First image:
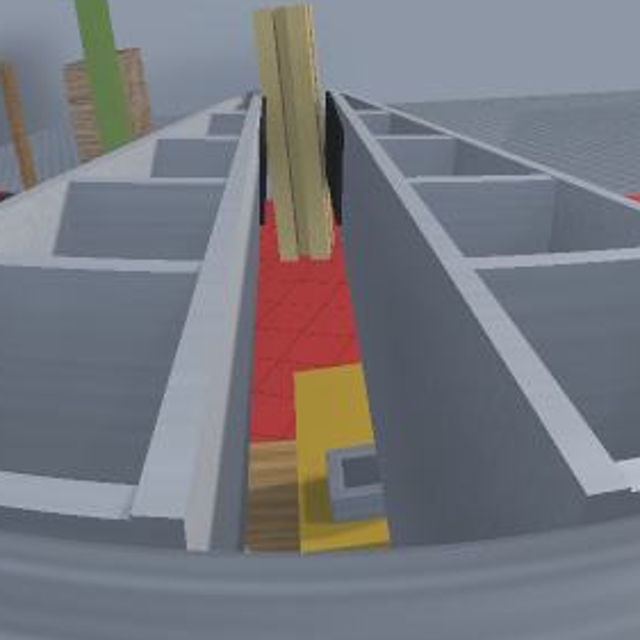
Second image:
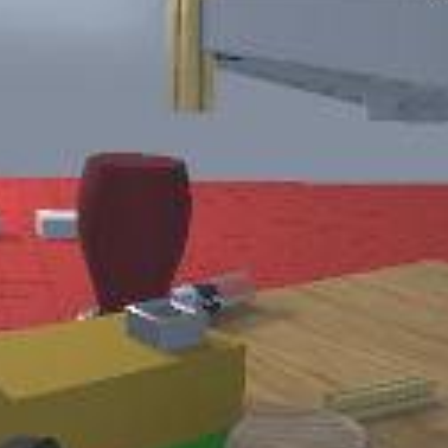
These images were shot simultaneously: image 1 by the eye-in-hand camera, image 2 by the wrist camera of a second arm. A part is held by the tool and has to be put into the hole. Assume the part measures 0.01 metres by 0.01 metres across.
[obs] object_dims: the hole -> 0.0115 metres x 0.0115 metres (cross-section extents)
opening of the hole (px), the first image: [365, 467]
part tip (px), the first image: [307, 250]
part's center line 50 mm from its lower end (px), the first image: [282, 10]
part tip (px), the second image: [191, 112]
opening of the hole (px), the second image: [167, 308]
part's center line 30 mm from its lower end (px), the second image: [194, 9]
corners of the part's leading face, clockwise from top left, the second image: [168, 111], [197, 110], [214, 112], [184, 113]
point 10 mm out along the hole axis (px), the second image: [168, 277]
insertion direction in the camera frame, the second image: [-0.08, 0.99, 0.11]
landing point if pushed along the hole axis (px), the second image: [181, 313]
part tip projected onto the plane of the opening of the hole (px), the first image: [341, 472]

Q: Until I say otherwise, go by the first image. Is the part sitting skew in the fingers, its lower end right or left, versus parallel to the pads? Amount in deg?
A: right, 6 deg

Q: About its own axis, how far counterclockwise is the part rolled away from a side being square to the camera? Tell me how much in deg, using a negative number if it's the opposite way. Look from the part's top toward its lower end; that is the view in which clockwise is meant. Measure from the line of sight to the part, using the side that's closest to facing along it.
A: -10

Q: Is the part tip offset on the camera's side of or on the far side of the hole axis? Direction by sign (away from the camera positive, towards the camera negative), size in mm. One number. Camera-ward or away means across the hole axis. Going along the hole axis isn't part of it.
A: -0.6

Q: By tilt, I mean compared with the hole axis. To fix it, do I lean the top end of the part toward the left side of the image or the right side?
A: Left side

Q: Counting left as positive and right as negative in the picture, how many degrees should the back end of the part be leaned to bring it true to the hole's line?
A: 3°

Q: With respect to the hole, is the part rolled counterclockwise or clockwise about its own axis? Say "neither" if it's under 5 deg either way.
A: clockwise

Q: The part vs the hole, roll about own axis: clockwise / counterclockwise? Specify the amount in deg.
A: clockwise, 10 deg

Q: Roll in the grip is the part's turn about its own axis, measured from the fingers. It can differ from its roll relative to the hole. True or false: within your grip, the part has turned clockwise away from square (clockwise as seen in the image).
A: True
